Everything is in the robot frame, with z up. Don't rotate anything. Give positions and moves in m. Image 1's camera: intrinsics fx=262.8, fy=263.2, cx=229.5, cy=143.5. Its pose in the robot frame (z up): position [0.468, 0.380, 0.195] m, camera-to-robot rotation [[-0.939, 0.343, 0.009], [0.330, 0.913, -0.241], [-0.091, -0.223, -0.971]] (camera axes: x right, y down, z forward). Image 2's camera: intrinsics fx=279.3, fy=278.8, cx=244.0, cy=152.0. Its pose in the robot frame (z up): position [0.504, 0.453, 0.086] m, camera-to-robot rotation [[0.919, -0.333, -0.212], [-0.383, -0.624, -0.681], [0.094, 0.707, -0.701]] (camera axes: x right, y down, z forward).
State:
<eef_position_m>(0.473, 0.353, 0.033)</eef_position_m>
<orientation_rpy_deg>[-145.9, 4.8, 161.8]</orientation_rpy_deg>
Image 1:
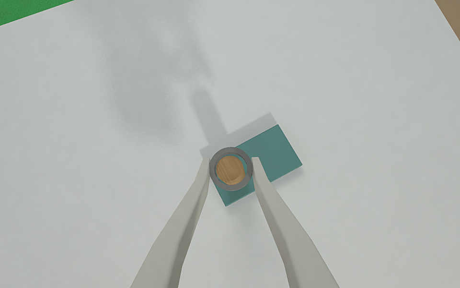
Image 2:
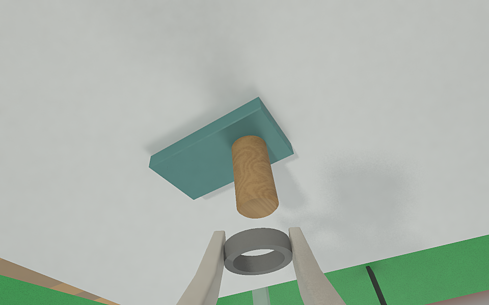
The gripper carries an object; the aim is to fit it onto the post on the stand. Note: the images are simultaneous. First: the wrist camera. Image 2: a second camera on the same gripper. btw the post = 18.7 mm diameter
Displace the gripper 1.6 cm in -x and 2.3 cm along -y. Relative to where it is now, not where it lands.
(-0.016, -0.023, 0.000)
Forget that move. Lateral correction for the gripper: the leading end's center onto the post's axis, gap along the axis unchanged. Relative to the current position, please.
(0.002, -0.004, 0.000)
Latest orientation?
[-145.9, 4.8, 161.8]
